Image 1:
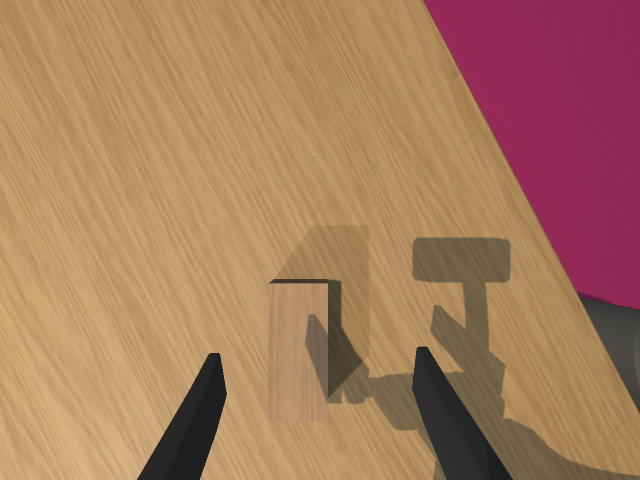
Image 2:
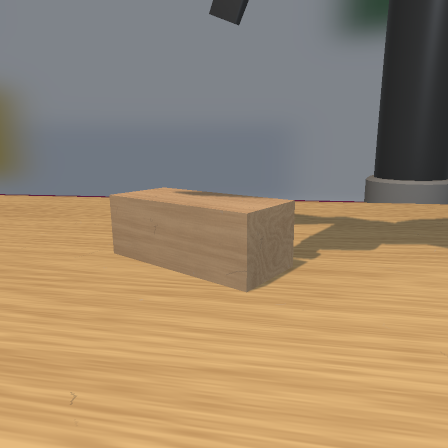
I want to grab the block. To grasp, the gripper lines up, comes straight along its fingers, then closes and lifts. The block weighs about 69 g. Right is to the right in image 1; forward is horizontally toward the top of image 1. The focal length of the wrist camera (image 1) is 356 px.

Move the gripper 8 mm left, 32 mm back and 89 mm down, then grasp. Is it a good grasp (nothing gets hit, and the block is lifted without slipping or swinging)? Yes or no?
No
